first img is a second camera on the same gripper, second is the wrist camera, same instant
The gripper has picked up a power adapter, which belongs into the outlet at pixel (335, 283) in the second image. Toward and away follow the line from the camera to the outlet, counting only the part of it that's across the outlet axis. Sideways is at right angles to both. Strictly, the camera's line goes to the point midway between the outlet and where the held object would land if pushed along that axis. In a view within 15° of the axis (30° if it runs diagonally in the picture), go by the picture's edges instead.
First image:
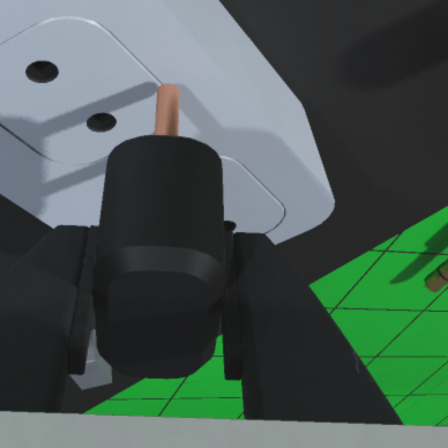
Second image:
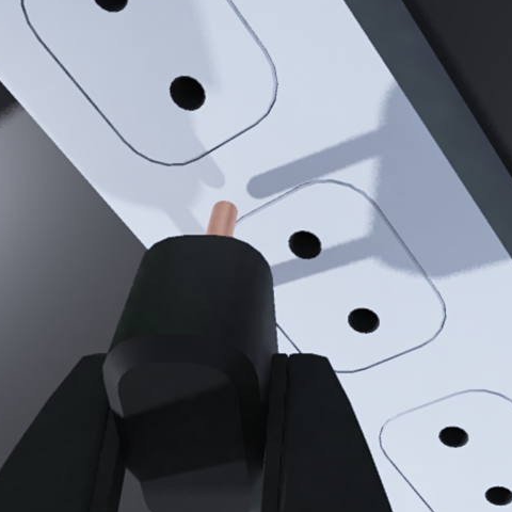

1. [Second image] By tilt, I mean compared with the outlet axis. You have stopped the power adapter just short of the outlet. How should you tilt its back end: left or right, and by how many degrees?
Left, 9°
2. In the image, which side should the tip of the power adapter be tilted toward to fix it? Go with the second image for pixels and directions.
Right
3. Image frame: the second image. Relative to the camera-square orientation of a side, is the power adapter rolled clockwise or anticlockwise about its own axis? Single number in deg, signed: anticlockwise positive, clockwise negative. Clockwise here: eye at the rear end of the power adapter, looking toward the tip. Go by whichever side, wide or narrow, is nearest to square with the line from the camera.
15
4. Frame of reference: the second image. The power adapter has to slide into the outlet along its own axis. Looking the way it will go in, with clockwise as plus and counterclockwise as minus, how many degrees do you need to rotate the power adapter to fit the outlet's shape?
-34°
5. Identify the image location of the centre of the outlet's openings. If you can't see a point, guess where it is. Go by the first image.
(73, 98)
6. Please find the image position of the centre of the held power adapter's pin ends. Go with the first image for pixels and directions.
(166, 123)
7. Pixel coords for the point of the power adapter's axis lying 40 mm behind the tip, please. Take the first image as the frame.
(157, 306)
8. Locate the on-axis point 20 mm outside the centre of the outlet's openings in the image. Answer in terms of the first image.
(76, 182)
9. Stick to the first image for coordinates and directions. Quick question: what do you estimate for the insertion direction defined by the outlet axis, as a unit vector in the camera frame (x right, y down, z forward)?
[-0.14, -0.68, 0.72]
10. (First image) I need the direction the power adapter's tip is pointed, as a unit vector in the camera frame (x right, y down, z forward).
[0.01, -0.64, 0.77]
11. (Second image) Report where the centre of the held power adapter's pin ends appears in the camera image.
(230, 254)
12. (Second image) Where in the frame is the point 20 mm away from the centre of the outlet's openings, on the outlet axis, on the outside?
(312, 355)
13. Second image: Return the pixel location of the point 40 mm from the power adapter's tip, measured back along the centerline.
(193, 428)
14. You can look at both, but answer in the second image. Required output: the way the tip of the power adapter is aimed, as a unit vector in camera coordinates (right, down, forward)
[0.00, -0.58, 0.81]
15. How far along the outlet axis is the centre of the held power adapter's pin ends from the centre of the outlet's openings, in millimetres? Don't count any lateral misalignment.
2.8 mm
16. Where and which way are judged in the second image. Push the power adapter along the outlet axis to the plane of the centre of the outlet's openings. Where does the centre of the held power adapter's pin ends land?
(235, 245)
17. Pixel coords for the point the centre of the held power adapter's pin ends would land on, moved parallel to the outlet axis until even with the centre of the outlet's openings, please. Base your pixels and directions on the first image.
(165, 113)
